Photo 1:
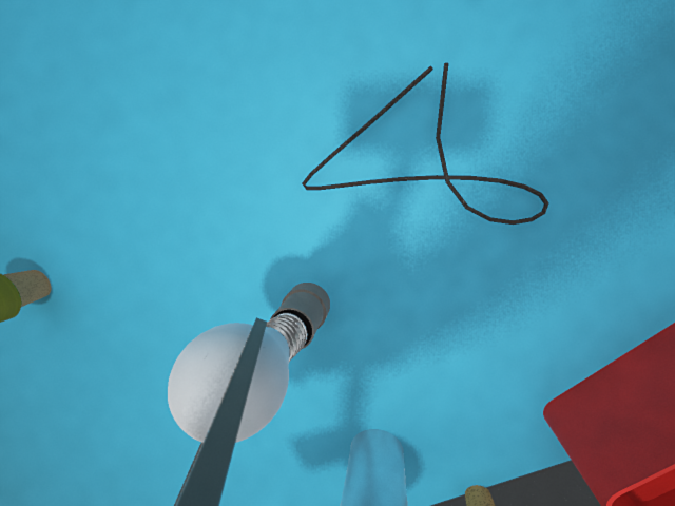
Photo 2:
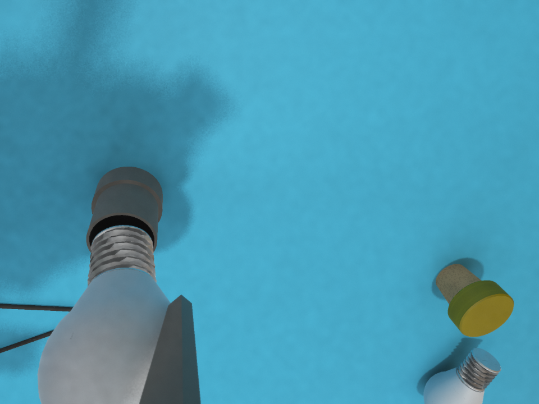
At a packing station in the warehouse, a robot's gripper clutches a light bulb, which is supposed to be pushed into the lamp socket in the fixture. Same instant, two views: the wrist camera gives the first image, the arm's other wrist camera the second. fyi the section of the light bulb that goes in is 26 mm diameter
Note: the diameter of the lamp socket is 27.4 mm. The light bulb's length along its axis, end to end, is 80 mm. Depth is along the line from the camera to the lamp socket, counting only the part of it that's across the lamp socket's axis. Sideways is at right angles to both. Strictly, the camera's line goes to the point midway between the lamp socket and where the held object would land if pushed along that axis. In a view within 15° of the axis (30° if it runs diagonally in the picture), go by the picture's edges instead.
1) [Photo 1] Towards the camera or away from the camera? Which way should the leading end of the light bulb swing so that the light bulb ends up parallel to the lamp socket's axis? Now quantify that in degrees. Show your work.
If it were straight, the light bulb would be seen about 34° from end-on
It's seen about 33° from end-on
Its rear end leans 34 - 33 = 1° towards the camera, so its leading end points away from the camera
Answer: 1° towards
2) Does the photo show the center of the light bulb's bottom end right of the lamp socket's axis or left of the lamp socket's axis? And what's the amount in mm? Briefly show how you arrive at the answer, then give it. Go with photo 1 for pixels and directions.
Leading end at [288, 332], lamp socket at [291, 329]
Gap along the axis ≈ 3.3 mm
Pushed straight in, it lands at [290, 329]
Its miss has a component of 0.4 px left
Scale that way ≈ 1.58 px/mm
Offset = 0.4 / 1.58 = 0.3 mm
Answer: 0.3 mm left
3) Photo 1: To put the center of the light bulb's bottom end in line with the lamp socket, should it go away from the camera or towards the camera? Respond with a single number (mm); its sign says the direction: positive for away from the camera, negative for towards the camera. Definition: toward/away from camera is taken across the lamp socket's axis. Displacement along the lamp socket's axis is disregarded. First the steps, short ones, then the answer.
Photo 1: leading end at [288, 332], lamp socket at [291, 329]
Photo 2: leading end at [122, 245], lamp socket at [122, 240]
Let g be the gap along the axis, d the offset away from photo 1's camera, and s the offset to the right in photo 1
s ≈ -0.2 mm
In photo 1 it looks 2.2 mm out along the axis: 0.55 g + 0.83 d = 2.2
In photo 2 it looks 1.8 mm out along the axis: 0.59 g - 0.63 d - 0.51 s = 1.8
Solving: g = 3.3 mm, d = 0.4 mm
Answer: -0.4
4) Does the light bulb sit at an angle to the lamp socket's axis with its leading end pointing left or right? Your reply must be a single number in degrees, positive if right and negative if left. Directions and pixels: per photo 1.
+9
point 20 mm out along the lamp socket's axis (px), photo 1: [279, 346]
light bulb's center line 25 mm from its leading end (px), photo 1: [268, 349]
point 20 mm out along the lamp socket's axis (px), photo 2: [117, 270]
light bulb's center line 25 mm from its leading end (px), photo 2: [122, 290]
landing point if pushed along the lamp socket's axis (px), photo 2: [123, 240]
